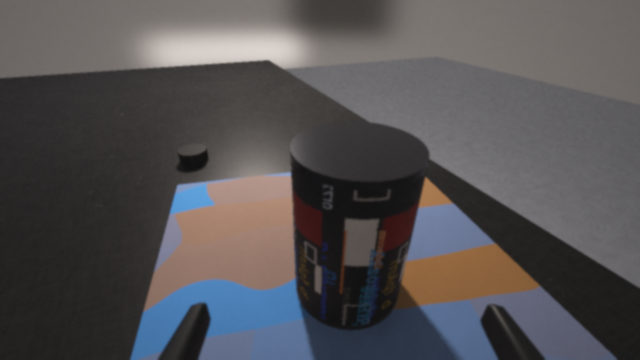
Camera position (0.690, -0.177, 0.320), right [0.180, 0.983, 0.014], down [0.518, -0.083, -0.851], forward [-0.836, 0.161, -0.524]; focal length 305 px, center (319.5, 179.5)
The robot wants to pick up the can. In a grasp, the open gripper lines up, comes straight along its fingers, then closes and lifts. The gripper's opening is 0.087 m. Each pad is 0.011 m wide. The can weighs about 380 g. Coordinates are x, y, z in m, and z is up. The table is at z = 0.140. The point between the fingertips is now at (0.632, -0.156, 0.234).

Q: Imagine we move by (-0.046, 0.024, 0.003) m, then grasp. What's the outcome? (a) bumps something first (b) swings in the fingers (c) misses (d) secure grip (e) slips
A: c
